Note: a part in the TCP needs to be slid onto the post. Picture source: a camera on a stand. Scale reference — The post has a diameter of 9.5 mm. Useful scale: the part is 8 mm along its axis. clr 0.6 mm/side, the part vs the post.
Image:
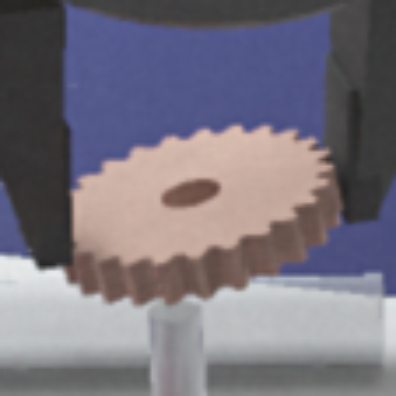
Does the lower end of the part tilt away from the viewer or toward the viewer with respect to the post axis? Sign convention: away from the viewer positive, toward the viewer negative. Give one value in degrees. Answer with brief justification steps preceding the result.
If it were straight, the part would be seen about 66° from end-on
It's seen about 64° from end-on
Its upper end leans 66 - 64 = 2° toward the viewer, so its lower end points away from the viewer
So: 2

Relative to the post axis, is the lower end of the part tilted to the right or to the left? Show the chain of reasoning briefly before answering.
Lower end at (201, 234)
10 mm back along its center line: (188, 184)
If it were straight, that would be at (199, 181)
The difference has a component of 10.9 px to the left
At about 5.85 px/mm, that's 10.9 / 5.85 = 1.9 mm
Its upper end leans asin(1.9 / 10) = 11° that way, so its lower end points to the right
So: Right
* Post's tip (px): (174, 310)
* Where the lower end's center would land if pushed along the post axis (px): (206, 310)
